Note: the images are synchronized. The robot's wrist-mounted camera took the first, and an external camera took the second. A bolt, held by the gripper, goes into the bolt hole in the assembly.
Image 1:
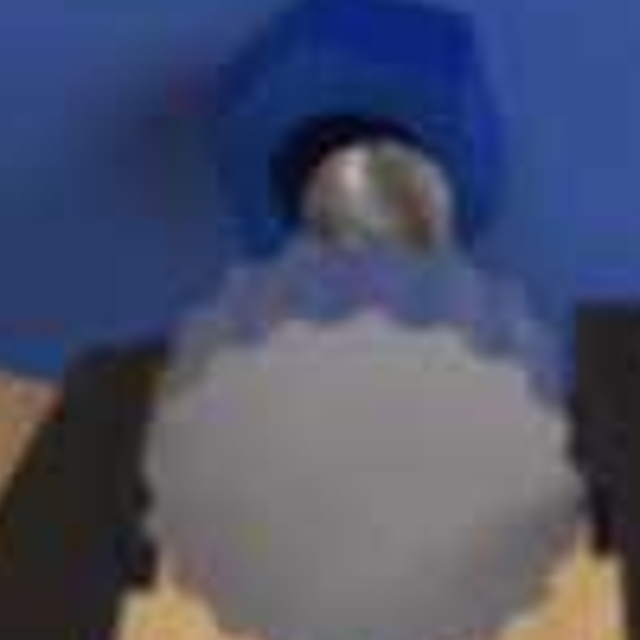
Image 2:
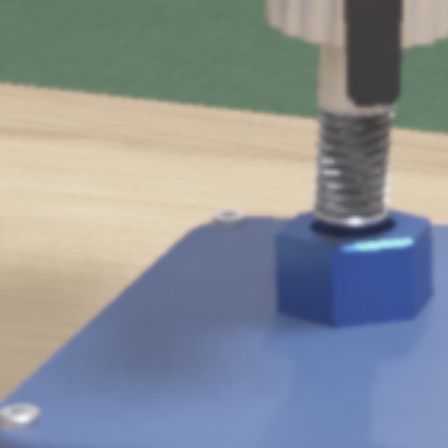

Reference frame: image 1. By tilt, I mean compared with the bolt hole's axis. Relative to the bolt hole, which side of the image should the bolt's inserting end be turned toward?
Right
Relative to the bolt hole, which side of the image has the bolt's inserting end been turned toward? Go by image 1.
Left
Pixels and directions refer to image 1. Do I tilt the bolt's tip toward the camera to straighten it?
Yes.
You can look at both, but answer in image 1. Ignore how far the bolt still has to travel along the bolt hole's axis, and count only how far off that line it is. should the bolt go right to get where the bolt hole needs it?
no
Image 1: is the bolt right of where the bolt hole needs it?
yes
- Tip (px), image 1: [379, 206]
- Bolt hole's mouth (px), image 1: [351, 183]
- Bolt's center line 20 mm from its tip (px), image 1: [370, 363]
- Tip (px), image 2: [349, 213]
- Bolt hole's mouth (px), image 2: [353, 225]
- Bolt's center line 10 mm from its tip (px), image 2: [353, 140]
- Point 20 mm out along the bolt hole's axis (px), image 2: [348, 76]
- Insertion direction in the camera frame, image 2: [0.03, 0.98, 0.21]
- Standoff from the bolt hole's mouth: 2 mm
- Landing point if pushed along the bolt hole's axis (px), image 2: [349, 229]
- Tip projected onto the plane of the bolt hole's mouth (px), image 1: [381, 189]
